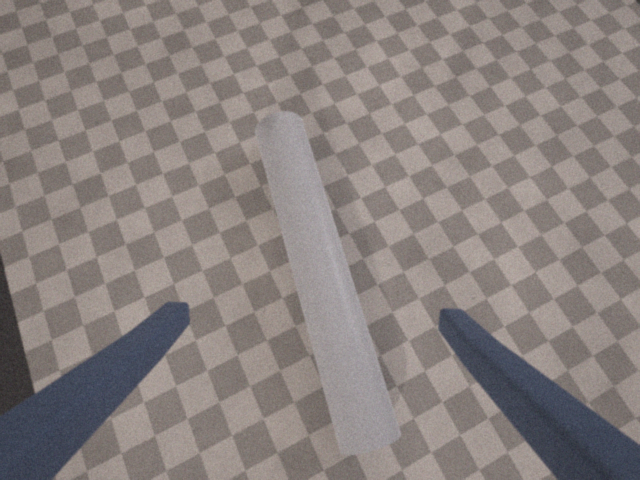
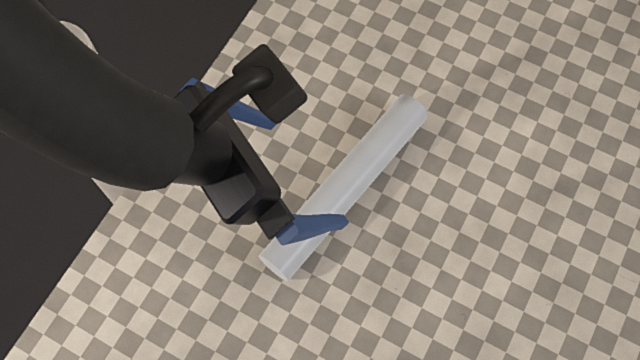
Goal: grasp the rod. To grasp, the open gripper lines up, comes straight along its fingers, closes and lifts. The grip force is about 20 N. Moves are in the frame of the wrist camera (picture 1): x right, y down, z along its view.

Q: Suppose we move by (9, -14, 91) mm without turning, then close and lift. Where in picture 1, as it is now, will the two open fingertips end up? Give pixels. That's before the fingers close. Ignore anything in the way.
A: (254, 263) and (406, 267)

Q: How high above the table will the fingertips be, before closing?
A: 18 mm

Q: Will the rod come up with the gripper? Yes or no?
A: Yes

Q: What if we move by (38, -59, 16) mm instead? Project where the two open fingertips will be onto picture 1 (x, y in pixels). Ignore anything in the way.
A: (290, 169) and (514, 175)

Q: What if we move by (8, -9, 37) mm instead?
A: (232, 279) and (430, 284)

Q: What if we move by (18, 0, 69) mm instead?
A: (263, 290) and (430, 294)

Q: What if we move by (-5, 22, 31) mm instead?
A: (202, 347) and (406, 351)

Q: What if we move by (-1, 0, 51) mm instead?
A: (222, 294) and (405, 299)

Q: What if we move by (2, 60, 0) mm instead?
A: (195, 467) and (444, 472)

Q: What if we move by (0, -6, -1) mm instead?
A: (188, 298) and (439, 304)

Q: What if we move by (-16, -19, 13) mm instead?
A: (162, 264) and (390, 269)
